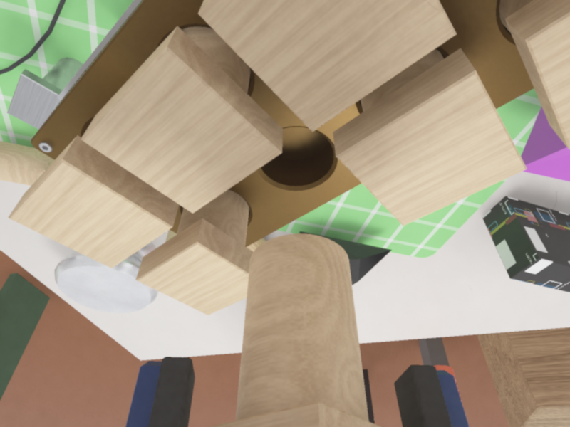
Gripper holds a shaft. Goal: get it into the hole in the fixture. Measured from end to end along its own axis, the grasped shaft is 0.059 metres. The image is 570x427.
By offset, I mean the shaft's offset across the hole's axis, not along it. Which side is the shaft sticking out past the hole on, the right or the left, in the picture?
right

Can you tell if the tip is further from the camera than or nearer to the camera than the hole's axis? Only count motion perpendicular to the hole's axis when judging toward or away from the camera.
nearer

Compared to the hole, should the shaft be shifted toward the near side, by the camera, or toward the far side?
Toward the far side, 4 mm.

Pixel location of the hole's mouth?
[296, 161]

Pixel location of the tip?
[299, 264]

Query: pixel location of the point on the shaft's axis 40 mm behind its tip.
[301, 404]

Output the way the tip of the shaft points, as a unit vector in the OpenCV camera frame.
[0.02, -0.74, 0.68]

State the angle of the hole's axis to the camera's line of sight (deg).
40 deg

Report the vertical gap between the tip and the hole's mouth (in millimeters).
55 mm

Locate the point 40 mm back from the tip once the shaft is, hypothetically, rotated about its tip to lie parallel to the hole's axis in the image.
[301, 404]

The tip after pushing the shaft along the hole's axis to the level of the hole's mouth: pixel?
[297, 153]

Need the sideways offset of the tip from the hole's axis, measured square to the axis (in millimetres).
4 mm
